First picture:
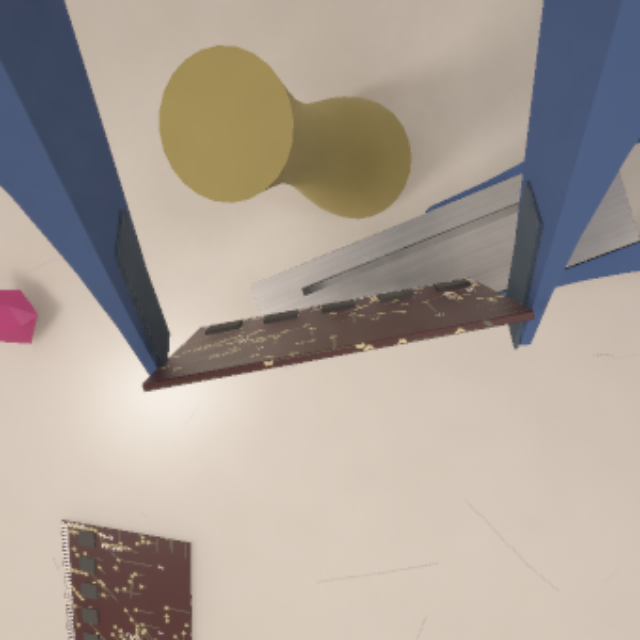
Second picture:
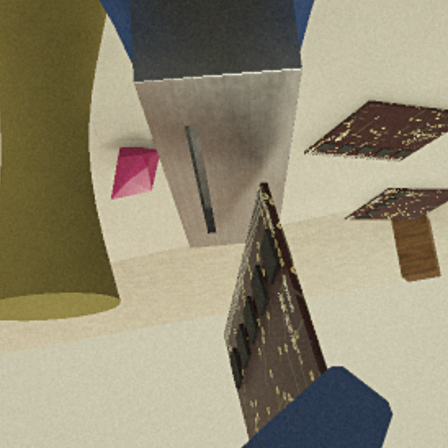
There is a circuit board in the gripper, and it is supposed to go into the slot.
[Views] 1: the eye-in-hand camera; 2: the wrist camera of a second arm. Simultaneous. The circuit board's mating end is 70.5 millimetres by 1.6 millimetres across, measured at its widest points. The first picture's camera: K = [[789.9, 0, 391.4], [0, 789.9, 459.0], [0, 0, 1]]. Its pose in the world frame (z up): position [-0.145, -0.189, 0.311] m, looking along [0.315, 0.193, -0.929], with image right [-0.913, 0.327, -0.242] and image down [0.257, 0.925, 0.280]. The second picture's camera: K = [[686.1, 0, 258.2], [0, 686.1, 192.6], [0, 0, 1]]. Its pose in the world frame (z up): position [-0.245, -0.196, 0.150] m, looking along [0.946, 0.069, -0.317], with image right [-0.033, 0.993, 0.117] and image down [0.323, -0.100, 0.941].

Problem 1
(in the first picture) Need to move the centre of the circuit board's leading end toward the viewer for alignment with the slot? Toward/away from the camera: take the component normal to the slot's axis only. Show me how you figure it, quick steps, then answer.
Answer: The first picture: leading end at (336, 304), slot at (419, 245)
The second picture: leading end at (241, 269), slot at (203, 191)
Let g be the gap along the axis, d the offset away from the first picture's camera, and s the offset downward in the first picture
s ≈ 11.2 mm
In the first picture it looks 22.3 mm out along the axis: 0.22 g + 0.97 d - 0.12 s = 22.3
In the second picture it looks 20.2 mm out along the axis: 0.95 g + 0.32 d + 0.05 s = 20.2
Solving: g = 13.5 mm, d = 21.3 mm
Answer: Yes
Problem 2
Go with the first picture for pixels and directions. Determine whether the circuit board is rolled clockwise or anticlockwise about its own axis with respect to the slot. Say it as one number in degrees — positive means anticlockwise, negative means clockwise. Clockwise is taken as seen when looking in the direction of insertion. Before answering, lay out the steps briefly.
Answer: Across its leading end, its midline runs from (207, 328) to (464, 281)
Matched to the slot, that would run from (215, 352) to (458, 256)
So it's rolled about 11° clockwise
Answer: -11
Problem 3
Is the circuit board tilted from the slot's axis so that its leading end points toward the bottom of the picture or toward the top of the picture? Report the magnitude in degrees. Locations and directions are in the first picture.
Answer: Up, 5°
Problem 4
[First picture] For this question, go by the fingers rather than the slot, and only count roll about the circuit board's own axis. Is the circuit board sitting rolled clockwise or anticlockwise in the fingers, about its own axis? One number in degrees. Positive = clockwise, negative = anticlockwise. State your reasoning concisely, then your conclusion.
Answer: Across its leading end, its midline runs from (207, 328) to (464, 281)
Square in the fingers, that would run from (204, 315) to (465, 294)
So it's rolled about 6° anticlockwise
Answer: -6
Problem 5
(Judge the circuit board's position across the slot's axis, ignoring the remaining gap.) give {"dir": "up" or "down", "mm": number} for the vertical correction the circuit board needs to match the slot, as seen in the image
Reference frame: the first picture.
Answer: {"dir": "up", "mm": 11.2}
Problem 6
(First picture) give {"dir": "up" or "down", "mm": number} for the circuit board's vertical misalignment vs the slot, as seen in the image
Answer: {"dir": "down", "mm": 11.2}
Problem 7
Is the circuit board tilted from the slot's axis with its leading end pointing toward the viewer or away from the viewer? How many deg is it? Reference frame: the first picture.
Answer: Away, 18°
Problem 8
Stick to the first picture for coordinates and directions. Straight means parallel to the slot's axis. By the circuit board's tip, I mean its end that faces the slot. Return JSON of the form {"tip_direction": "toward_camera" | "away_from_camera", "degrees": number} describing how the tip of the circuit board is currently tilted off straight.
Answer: {"tip_direction": "away_from_camera", "degrees": 18}
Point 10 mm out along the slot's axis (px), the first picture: (411, 246)
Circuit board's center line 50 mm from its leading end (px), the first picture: (338, 335)
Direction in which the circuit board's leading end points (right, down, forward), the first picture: [-0.08, -0.31, 0.95]
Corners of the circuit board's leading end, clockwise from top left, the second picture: (258, 186), (266, 185), (229, 330), (224, 331)
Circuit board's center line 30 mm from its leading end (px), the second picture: (272, 383)
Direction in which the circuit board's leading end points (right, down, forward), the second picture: [-0.24, -0.79, 0.57]
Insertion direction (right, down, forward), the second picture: [-0.10, -0.94, 0.32]
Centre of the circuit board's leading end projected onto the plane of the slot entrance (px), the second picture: (236, 217)
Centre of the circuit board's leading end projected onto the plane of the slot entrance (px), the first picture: (351, 300)
